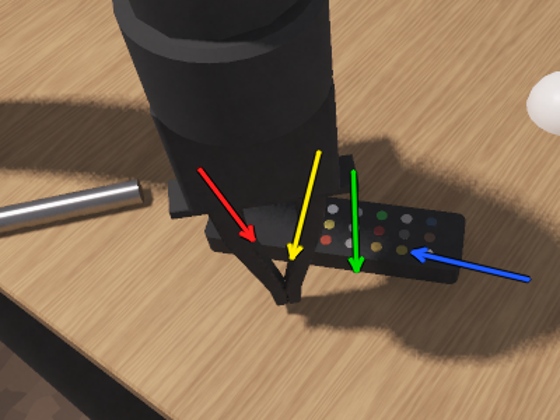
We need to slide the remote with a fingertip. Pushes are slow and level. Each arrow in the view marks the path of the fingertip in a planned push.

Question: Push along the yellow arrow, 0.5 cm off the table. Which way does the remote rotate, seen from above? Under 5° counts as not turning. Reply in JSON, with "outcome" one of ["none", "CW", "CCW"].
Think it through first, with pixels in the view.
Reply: The push goes from (318, 152) to (292, 257).
In the view, it goes mostly down.
The center of mass is at (336, 232).
The push's line passes left of the center of mass.
Pushing down, left of the center of mass, turns it counterclockwise.
Answer: {"outcome": "CCW"}
